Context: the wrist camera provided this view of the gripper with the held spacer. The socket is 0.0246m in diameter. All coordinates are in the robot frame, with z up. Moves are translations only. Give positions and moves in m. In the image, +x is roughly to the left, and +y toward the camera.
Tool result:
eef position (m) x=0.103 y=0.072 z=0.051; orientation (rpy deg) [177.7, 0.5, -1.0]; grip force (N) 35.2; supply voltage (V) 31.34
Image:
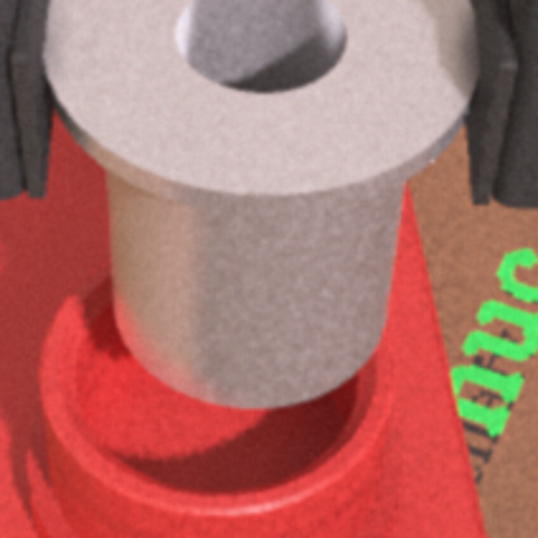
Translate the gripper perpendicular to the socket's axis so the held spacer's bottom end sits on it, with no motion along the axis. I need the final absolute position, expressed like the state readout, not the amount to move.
x=0.106 y=0.073 z=0.051
